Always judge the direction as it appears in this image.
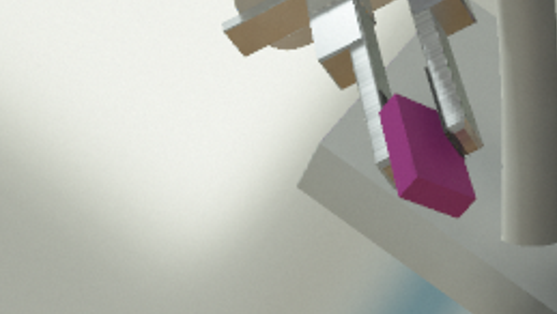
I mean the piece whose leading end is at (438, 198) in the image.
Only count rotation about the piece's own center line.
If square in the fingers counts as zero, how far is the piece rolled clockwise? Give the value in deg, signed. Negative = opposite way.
-27.8
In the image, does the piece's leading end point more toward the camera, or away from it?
toward
